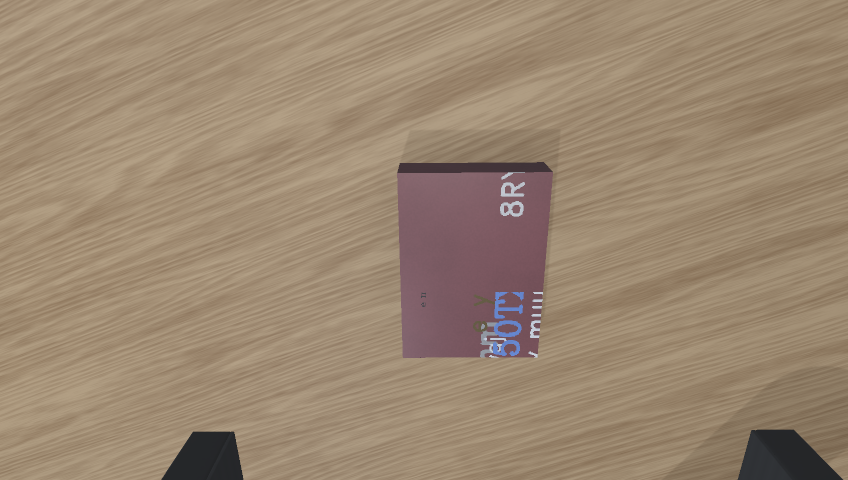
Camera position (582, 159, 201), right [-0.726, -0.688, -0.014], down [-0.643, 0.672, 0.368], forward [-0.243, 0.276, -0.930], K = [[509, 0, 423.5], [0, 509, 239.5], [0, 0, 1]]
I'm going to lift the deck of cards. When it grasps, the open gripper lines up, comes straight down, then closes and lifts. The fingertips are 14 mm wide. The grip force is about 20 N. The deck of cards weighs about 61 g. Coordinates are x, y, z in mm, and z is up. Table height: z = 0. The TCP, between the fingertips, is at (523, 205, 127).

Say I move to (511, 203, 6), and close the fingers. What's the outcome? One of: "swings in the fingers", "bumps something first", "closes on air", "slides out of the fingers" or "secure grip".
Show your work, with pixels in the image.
Open fingertips: (368, 247) and (598, 245)
Their height above the table: 6 mm
Way in: clear.
The fingers overlap it by 10 mm from their tips.
Width at the pads: 57 mm
Once gripped, the pads press on it head-on.
Weight: about 61 g
Center of mass: (470, 263), 7 mm horizontally from the middle of where it's gripped
The pads can hold that.
Answer: secure grip

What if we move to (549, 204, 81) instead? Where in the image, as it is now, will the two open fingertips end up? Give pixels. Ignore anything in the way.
(225, 268) and (590, 264)
